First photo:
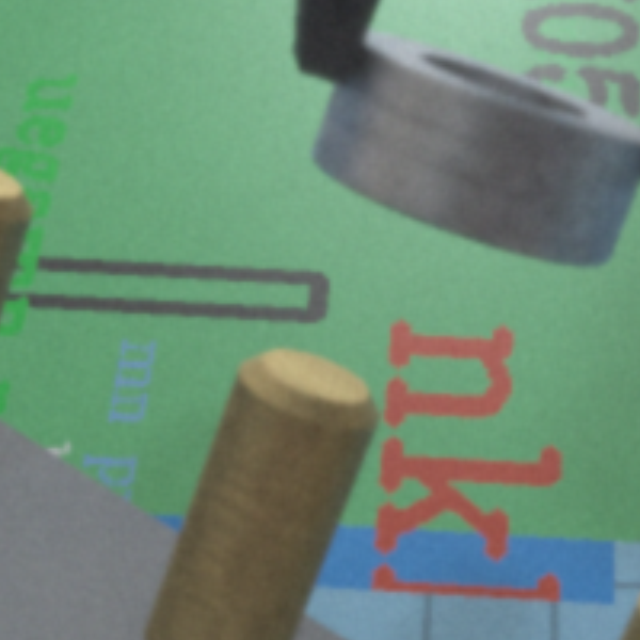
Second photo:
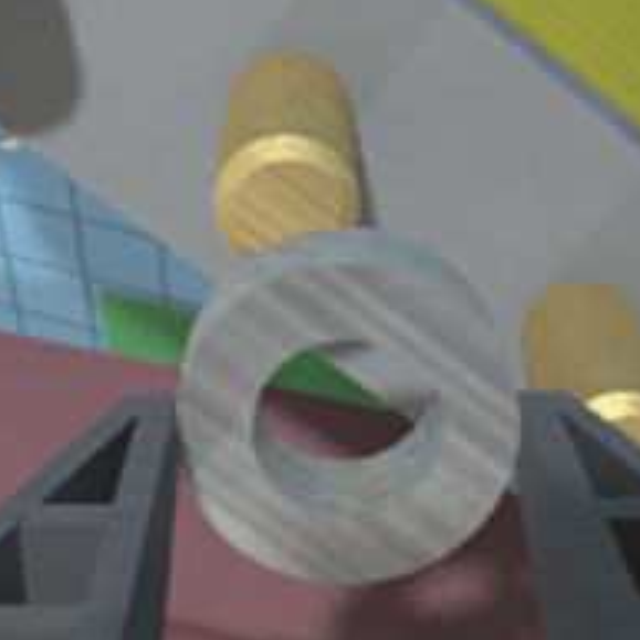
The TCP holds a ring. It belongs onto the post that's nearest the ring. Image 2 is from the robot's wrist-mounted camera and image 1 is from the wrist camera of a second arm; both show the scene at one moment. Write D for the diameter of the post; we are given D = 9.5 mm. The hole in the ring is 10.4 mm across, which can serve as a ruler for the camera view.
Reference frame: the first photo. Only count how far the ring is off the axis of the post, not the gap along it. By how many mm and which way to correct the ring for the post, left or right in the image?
5 mm left
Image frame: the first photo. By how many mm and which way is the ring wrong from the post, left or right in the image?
5 mm right
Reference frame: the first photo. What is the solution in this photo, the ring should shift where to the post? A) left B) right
A
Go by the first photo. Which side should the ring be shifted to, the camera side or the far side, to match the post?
The far side, 4 mm.
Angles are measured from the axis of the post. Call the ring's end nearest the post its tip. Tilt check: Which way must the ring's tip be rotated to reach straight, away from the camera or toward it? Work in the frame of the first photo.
The tip must be rotated 5° away from the camera.
